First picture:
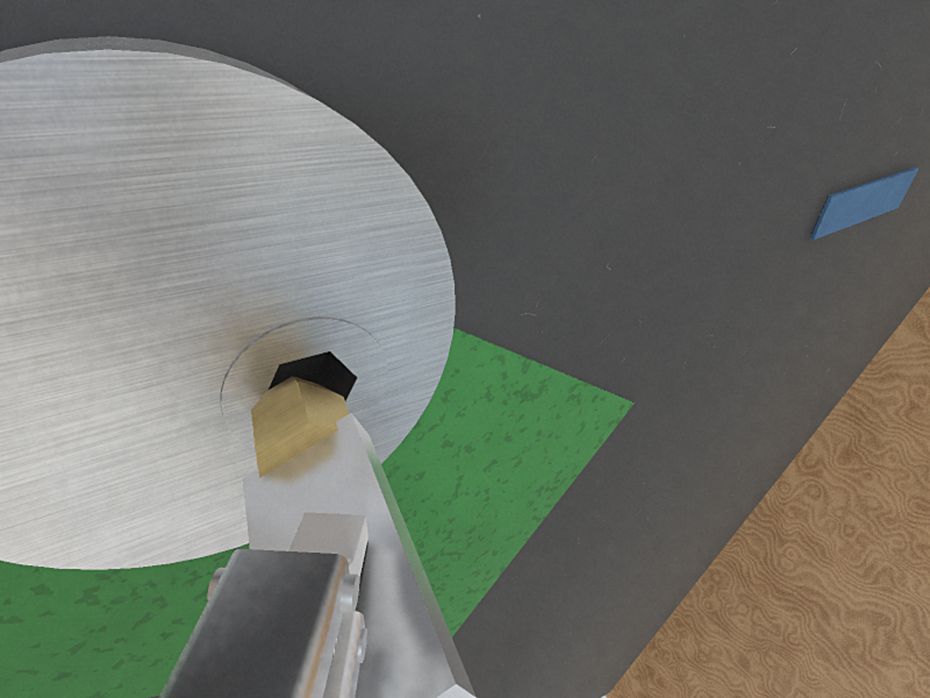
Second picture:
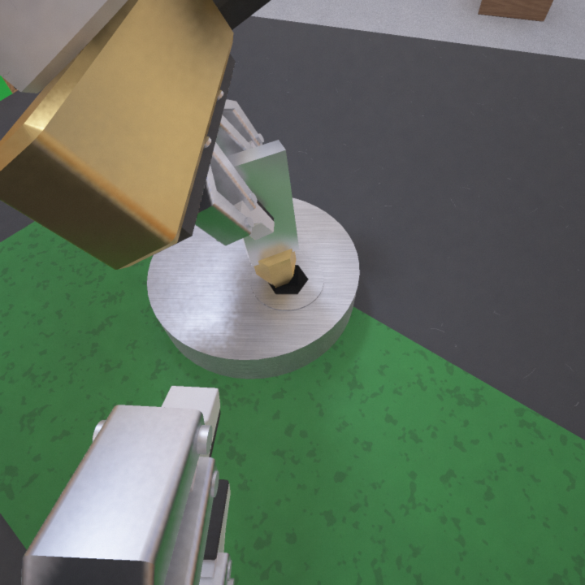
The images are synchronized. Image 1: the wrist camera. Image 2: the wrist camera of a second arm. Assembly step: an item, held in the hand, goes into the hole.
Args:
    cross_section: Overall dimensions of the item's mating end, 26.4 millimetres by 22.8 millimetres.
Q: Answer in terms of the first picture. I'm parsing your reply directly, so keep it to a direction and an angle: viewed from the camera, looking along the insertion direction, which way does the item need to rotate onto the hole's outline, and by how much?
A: clockwise 23°
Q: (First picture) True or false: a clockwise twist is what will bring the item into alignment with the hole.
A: True
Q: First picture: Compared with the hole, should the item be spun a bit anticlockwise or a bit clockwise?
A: clockwise
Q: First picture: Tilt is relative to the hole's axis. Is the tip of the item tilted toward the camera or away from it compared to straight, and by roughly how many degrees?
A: Away from the camera, 2°
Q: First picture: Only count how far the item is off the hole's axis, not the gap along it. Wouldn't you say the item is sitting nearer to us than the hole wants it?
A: Yes
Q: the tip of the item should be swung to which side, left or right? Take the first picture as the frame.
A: left
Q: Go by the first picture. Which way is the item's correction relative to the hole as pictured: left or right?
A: Right
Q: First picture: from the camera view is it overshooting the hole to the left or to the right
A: to the left
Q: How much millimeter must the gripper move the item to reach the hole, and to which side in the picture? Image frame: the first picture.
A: 5.2 mm to the right
